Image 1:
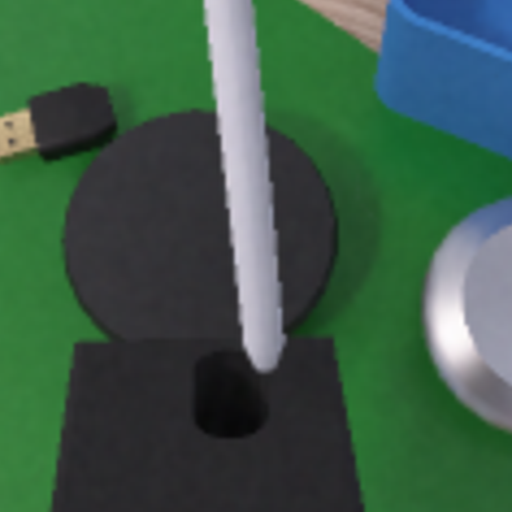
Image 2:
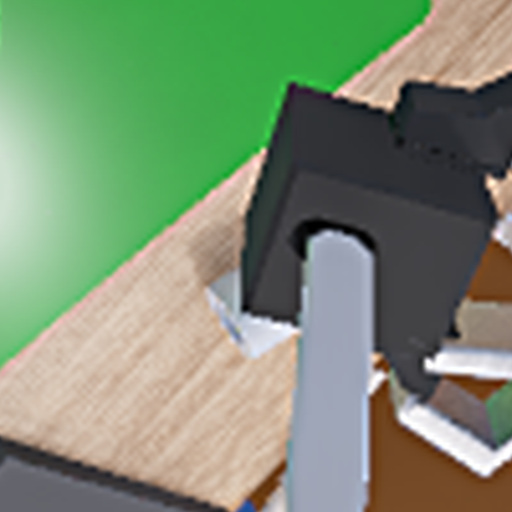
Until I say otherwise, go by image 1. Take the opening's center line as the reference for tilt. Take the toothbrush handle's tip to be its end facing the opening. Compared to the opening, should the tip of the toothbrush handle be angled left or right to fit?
Left.
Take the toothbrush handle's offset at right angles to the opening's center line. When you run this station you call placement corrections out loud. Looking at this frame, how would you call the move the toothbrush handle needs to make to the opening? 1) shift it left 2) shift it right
1
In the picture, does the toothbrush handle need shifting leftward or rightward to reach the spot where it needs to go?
It needs shifting leftward.
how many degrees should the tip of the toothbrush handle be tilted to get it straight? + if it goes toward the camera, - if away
-3°
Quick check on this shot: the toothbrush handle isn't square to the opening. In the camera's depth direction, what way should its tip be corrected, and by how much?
Away from the camera, 3°
